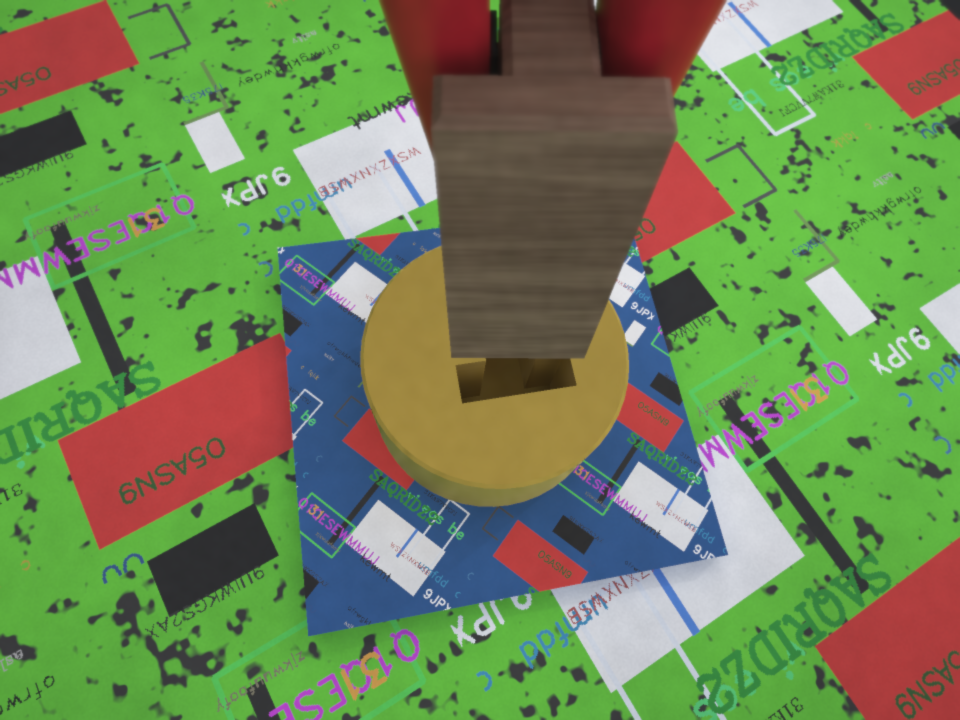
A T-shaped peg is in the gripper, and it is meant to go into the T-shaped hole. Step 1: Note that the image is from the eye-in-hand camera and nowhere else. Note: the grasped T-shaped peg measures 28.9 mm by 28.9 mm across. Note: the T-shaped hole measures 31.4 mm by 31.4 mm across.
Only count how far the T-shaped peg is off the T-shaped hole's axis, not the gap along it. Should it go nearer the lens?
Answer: No
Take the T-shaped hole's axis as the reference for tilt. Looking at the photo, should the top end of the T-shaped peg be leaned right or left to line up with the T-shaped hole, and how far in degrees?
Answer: Right, 3°
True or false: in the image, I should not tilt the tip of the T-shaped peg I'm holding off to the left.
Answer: False
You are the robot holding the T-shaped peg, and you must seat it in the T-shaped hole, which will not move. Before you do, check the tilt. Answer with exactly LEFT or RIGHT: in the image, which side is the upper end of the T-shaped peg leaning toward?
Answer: LEFT
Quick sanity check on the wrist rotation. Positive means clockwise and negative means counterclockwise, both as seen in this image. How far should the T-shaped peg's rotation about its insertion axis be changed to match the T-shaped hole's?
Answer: -10°
